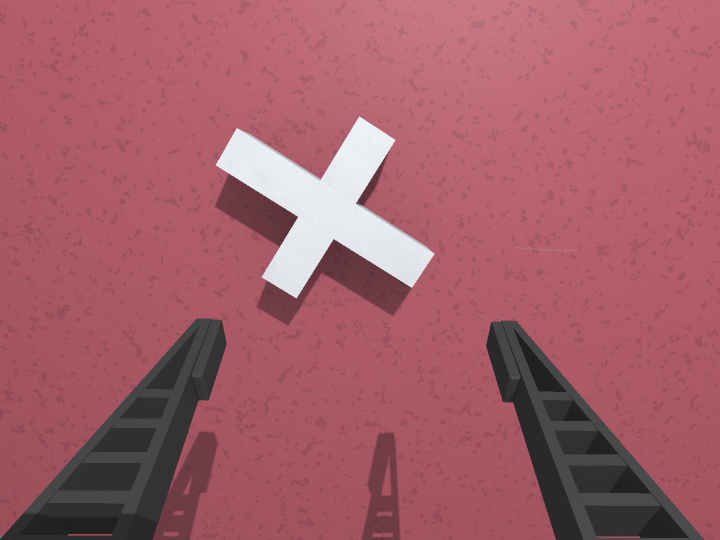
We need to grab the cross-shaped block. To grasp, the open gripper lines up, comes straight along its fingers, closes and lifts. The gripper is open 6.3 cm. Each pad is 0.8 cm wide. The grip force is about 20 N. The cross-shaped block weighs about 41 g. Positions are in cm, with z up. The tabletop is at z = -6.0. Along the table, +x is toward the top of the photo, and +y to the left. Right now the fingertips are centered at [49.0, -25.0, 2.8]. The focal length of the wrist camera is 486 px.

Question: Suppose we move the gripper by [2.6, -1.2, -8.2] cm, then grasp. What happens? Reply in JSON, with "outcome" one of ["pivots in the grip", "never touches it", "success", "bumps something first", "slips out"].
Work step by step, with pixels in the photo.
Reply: Open fingertips: [307, 204] and [465, 206]
Their height above the table: 0.5 cm
Way in: a finger hits the cross-shaped block at [296, 239].
Answer: {"outcome": "bumps something first"}

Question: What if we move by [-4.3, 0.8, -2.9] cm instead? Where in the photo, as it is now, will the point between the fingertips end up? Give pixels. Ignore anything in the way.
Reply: [332, 434]

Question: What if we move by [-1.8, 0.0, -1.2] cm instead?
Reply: [356, 382]

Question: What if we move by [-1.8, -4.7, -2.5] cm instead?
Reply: [514, 364]
